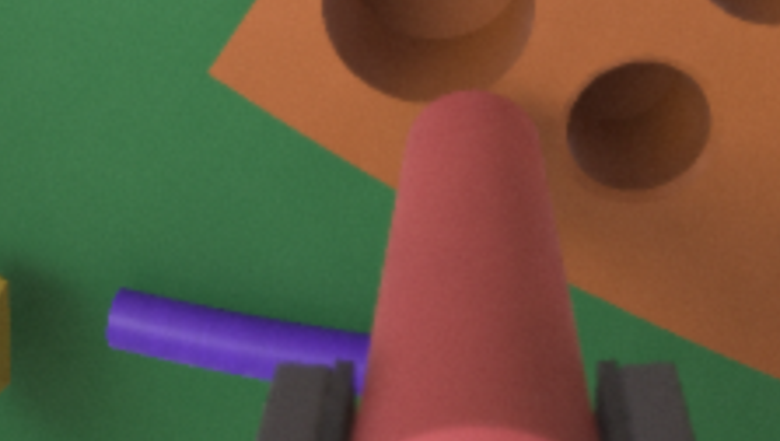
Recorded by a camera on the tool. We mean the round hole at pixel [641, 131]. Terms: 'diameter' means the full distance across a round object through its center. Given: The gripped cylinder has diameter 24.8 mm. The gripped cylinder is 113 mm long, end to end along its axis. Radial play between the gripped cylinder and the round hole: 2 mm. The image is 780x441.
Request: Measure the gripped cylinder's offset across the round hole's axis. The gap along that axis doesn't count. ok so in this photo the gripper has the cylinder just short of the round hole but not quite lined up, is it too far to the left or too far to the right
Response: too far to the left
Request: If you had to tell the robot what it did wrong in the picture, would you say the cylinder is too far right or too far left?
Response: I'd say it's too far left.
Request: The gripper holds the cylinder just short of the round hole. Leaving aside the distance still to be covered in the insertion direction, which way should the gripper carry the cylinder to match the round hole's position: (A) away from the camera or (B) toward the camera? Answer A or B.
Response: A
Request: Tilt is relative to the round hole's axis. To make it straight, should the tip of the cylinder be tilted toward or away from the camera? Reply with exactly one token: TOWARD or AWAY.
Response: TOWARD
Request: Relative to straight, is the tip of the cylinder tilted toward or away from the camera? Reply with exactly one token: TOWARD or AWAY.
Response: AWAY
